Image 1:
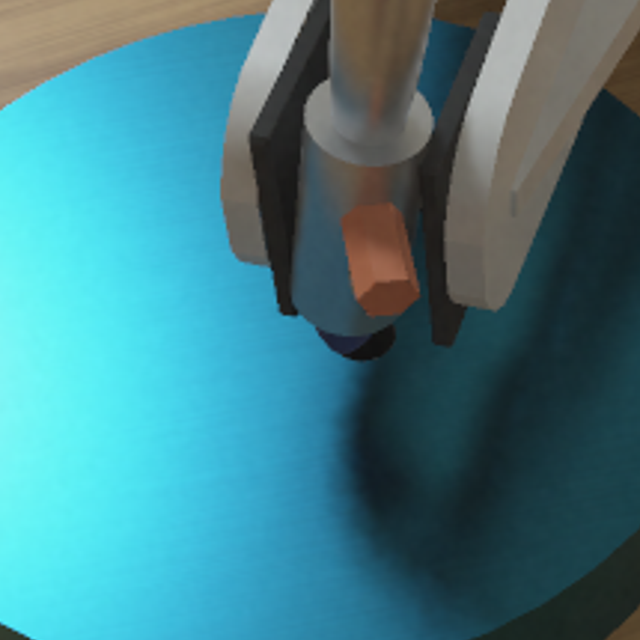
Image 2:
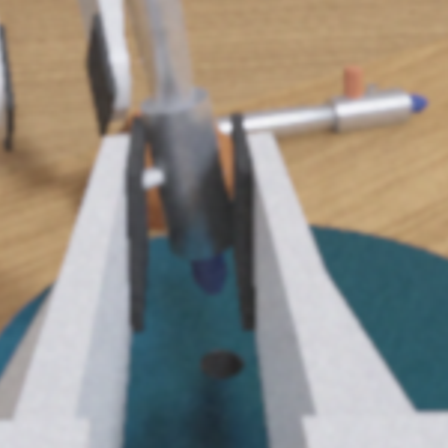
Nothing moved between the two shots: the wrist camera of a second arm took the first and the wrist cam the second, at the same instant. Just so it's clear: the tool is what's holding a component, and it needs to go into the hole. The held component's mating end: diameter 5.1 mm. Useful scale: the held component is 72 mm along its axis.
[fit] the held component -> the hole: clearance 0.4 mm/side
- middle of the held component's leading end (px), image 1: x=342, y=341
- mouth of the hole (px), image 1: x=363, y=335
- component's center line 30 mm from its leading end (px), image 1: x=370, y=104
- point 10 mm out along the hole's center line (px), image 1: x=354, y=262
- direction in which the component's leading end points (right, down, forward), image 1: [-0.12, 0.57, 0.82]
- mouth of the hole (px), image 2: x=222, y=363
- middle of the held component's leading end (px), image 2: x=213, y=290
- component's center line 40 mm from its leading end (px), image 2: x=157, y=21
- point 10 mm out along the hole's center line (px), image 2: x=220, y=295
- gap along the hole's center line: 6.8 mm
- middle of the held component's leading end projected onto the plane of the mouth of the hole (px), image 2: x=214, y=334
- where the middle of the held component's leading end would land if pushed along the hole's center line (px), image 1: x=349, y=390
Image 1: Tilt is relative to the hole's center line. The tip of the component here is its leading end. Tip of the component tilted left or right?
Left
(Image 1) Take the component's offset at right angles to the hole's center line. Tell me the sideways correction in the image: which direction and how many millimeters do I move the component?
Right, 2.0 mm
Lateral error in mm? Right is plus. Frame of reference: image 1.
-2.0 mm
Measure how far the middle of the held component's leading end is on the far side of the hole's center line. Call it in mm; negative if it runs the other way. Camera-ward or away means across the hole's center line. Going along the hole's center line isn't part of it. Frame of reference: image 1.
-6.3
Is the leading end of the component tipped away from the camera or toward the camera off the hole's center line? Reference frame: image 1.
away
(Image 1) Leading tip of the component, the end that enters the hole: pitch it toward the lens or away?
Toward the lens
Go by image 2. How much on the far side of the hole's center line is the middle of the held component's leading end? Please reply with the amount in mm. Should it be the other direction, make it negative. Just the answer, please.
6.5
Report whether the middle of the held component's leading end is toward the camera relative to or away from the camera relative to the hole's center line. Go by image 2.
away
